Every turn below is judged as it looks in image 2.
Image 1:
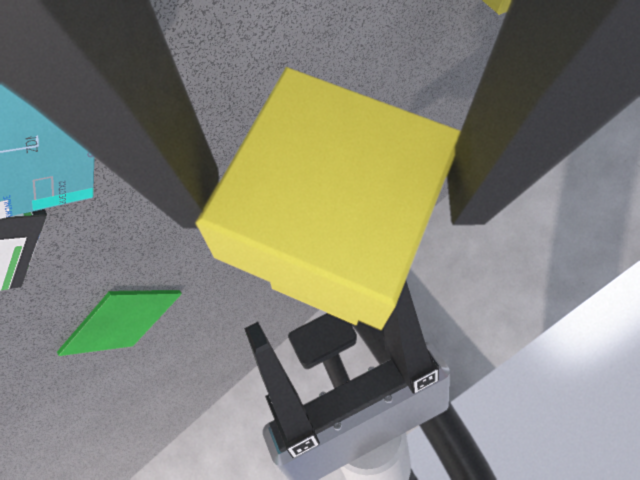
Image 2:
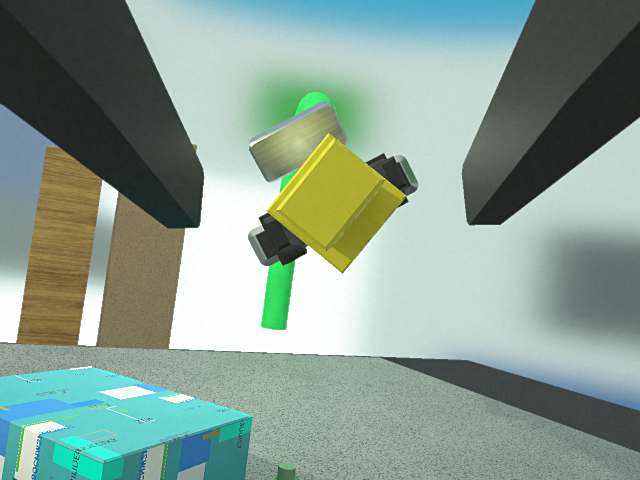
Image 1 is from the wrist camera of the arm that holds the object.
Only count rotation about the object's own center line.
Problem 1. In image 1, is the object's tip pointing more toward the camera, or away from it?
away

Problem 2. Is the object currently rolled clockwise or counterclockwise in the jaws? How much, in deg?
23.7° counterclockwise

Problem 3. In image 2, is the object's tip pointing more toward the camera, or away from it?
toward
